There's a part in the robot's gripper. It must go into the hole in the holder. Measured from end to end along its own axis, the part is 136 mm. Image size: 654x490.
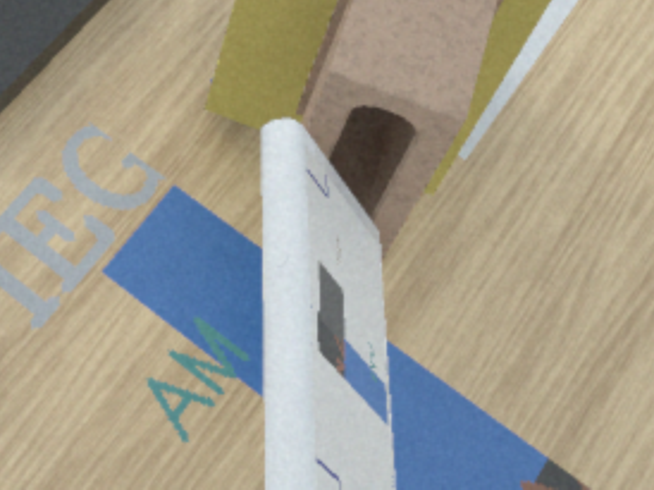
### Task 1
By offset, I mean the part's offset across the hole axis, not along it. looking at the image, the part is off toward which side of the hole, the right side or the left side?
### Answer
the left side
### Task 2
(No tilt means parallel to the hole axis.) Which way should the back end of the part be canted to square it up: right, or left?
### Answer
It should be canted left.
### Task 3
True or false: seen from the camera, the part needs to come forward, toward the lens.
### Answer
False
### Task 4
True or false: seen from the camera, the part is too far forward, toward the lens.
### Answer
True
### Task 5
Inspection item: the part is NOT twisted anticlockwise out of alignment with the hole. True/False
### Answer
False
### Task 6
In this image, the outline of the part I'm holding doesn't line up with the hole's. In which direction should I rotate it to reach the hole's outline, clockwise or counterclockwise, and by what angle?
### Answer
Clockwise, 29°.
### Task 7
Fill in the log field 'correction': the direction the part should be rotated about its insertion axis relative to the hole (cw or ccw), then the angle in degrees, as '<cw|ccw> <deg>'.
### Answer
cw 29
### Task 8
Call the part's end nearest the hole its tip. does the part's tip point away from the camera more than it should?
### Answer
no
